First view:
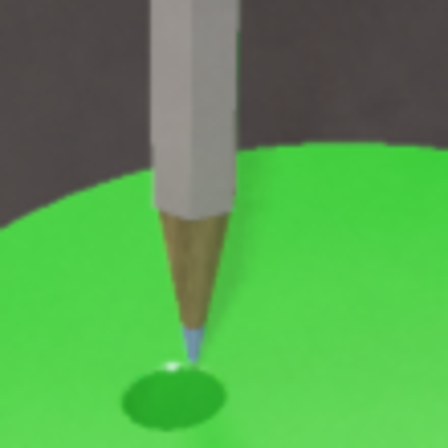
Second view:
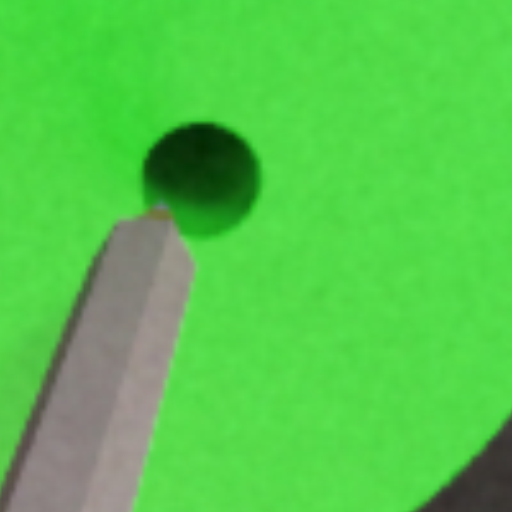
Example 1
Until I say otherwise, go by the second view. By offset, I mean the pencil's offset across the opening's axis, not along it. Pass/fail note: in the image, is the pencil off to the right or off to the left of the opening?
Off to the left
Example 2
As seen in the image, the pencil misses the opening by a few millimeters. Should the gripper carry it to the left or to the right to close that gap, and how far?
To the right, 3 mm
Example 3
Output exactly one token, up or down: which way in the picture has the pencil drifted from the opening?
down
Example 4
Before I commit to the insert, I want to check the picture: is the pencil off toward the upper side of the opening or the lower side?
It's off toward the lower side in the picture.
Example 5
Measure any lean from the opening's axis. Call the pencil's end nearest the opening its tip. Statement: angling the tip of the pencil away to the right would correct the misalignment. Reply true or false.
false
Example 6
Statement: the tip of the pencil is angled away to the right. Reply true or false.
true
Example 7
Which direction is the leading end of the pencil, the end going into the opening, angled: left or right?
right
